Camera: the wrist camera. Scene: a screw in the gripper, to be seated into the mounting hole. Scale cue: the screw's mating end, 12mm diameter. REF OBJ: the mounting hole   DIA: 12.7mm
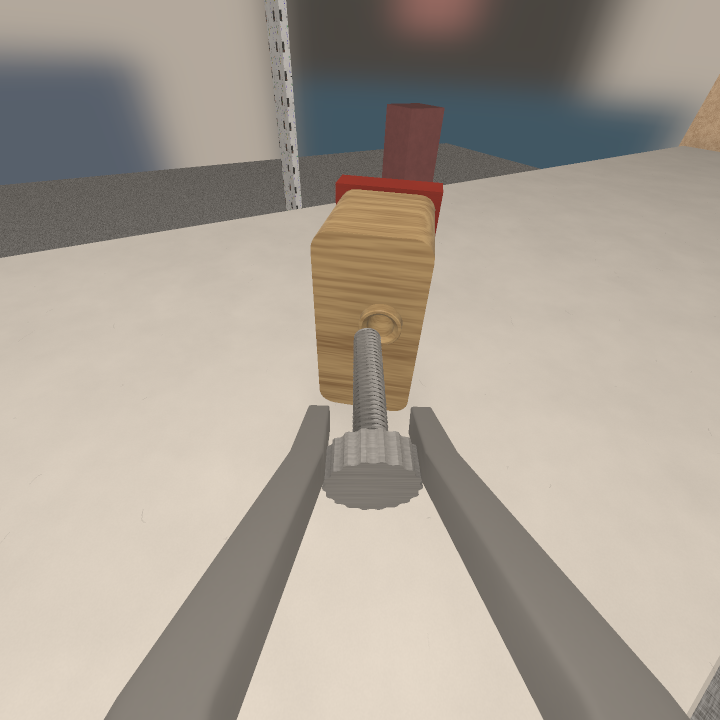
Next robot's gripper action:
Tilt the screw's rear end 10 deg to the left, pivoting on its leading end. Move the screw 4.6 mm to the right and 0.7 mm further from the camera. Then guide it straight in.
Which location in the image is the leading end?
(367, 337)
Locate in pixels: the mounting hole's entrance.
(379, 328)
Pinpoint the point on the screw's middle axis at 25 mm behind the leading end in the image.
(368, 379)
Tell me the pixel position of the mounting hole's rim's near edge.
(382, 317)
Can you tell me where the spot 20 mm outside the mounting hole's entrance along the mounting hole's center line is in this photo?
(373, 357)
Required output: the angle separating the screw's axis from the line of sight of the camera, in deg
39 deg
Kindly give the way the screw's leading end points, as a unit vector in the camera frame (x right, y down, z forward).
[-0.01, -0.67, 0.74]
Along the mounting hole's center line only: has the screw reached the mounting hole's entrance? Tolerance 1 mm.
No
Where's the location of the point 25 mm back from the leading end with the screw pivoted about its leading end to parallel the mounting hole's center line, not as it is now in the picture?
(357, 378)
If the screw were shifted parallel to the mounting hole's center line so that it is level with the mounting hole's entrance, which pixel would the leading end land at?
(370, 325)
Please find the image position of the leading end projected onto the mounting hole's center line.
(376, 341)
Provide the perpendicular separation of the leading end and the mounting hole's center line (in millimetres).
4.6 mm
